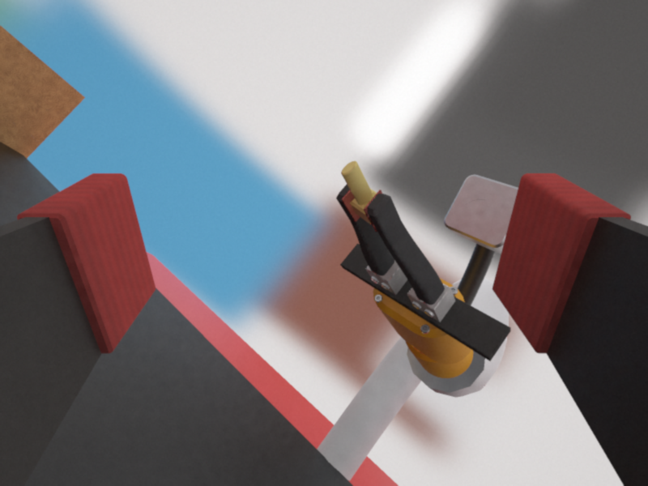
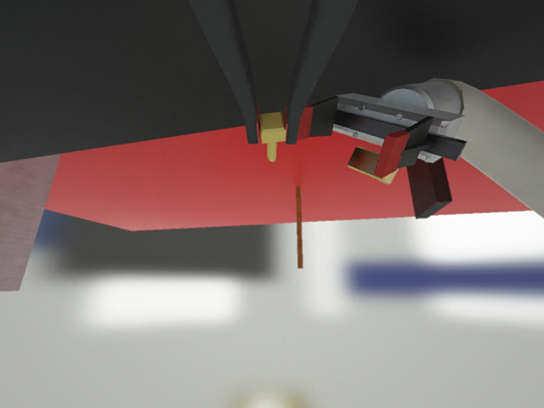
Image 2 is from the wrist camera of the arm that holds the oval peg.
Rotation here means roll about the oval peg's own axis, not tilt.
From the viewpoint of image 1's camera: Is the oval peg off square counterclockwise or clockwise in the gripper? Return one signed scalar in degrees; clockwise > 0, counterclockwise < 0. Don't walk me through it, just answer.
9
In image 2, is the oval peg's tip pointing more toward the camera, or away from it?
away
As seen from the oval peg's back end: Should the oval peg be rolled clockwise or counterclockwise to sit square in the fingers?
clockwise
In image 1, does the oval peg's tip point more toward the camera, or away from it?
toward
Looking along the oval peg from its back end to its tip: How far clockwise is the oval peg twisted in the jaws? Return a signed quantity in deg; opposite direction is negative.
-9
